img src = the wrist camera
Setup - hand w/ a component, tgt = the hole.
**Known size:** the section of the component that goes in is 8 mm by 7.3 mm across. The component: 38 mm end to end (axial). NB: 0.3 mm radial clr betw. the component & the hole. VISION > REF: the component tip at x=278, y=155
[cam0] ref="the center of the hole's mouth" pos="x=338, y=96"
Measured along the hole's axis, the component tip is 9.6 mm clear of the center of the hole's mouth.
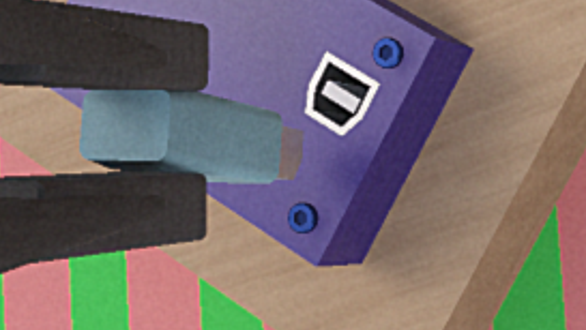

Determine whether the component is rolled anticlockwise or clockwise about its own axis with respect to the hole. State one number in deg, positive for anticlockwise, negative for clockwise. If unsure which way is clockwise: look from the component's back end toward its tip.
+28
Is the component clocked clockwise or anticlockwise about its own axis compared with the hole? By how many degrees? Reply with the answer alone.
Anticlockwise, 28°
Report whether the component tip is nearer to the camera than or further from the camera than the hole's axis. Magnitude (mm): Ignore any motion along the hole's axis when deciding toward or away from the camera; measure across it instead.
Further, 3.3 mm
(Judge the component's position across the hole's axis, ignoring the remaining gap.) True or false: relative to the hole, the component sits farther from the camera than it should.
True
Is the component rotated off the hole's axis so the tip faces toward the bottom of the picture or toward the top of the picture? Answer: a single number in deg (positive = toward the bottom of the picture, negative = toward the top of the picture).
+3
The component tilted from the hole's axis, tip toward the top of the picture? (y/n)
No
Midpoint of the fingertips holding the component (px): x=158, y=131
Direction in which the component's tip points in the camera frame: [0.32, 0.13, 0.94]
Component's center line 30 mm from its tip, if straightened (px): x=155, y=145
